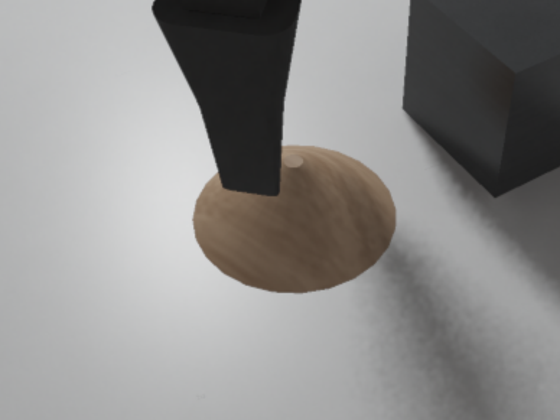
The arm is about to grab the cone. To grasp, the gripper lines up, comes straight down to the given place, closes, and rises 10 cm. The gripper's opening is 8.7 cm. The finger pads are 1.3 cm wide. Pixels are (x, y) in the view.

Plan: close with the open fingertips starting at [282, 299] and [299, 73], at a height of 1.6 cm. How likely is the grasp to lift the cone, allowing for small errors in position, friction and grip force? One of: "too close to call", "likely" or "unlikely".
unlikely
